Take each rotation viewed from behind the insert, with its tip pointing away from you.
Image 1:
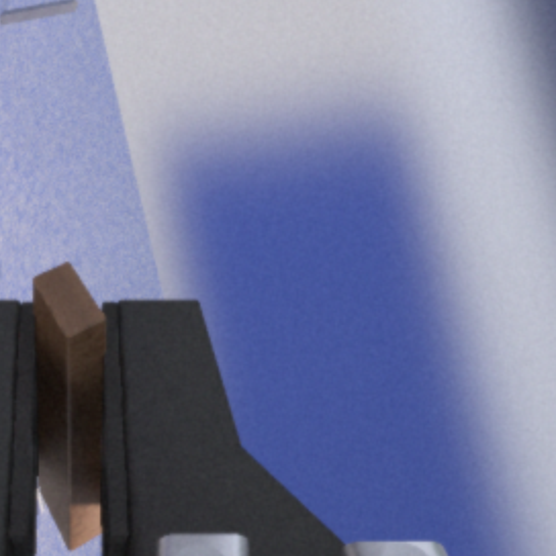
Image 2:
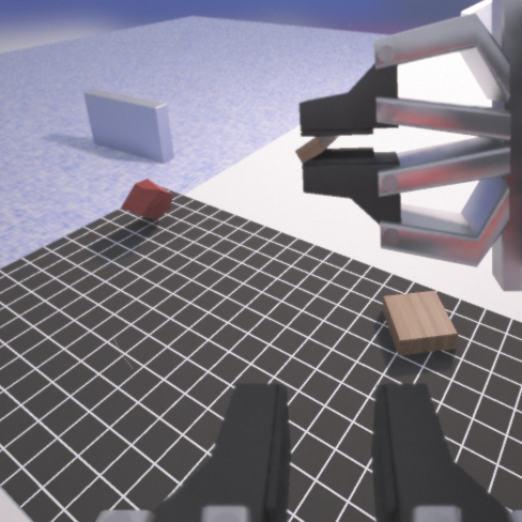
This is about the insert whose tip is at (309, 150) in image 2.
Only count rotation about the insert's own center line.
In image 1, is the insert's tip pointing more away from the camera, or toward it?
Toward
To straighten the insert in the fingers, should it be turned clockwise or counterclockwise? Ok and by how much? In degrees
Counterclockwise, 28.3 deg
